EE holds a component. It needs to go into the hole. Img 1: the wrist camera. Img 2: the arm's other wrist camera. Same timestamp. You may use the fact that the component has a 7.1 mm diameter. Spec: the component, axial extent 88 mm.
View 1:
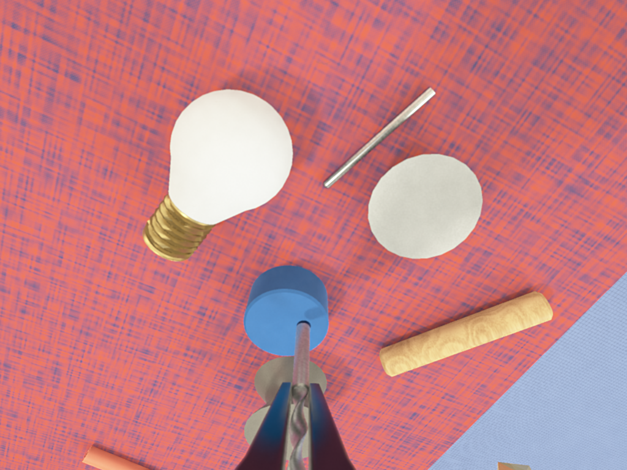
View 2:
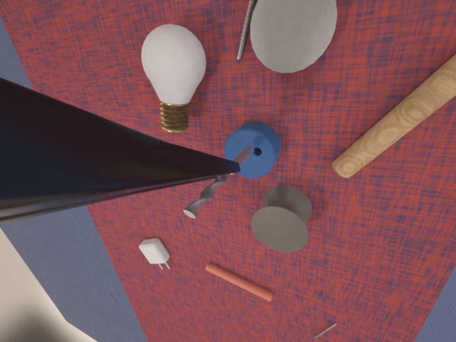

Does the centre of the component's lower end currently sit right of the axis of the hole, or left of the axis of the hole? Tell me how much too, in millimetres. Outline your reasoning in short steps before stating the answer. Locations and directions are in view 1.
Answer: Leading end at (303, 327), hole at (303, 325)
Gap along the axis ≈ 8.7 mm
Pushed straight in, it lands at (303, 316)
Its miss has a component of 0.5 px left
Scale that way ≈ 1.86 px/mm
Offset = 0.5 / 1.86 = 0.3 mm
Answer: 0.3 mm left
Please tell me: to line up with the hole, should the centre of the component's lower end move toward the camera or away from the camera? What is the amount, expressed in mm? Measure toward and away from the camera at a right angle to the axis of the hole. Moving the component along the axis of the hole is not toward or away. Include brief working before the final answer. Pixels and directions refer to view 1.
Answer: View 1: leading end at (303, 327), hole at (303, 325)
View 2: leading end at (250, 148), hole at (257, 151)
Let g be the gap along the axis, d the offset away from view 1's camera, and s the offset to the right in view 1
s ≈ -0.3 mm
In view 1 it looks 0.8 mm out along the axis: 0.65 g + 0.76 d = 0.8
In view 2 it looks -5.7 mm across the axis (right is positive): 0.88 d + 0.48 s = -5.7
Solving: g = 8.6 mm, d = -6.3 mm
Answer: 6.3 mm away
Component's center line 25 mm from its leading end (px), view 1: (301, 364)
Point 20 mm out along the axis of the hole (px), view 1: (302, 353)
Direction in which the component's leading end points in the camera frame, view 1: [0.00, -0.44, 0.90]
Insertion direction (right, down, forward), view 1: [0.00, -0.44, 0.90]
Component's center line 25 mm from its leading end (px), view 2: (238, 161)
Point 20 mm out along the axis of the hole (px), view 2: (249, 161)
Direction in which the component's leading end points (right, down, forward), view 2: [0.42, -0.44, 0.80]
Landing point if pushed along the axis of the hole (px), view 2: (253, 145)
